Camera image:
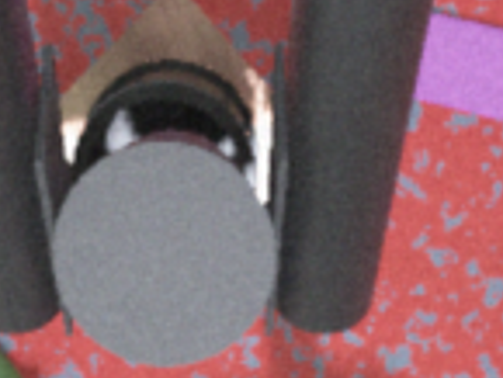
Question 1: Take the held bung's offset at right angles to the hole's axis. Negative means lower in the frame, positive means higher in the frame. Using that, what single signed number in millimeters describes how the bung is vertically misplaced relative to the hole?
-1.6 mm
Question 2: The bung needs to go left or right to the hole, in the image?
Left
